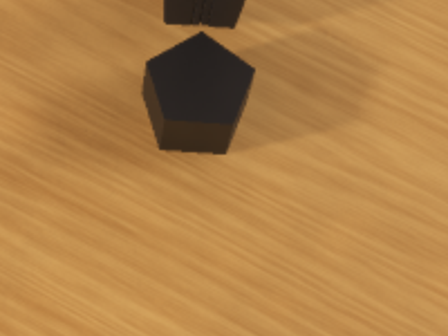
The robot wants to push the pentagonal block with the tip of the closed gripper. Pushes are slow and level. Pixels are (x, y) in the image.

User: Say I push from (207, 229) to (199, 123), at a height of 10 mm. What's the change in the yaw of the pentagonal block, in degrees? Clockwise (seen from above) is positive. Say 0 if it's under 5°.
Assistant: 0
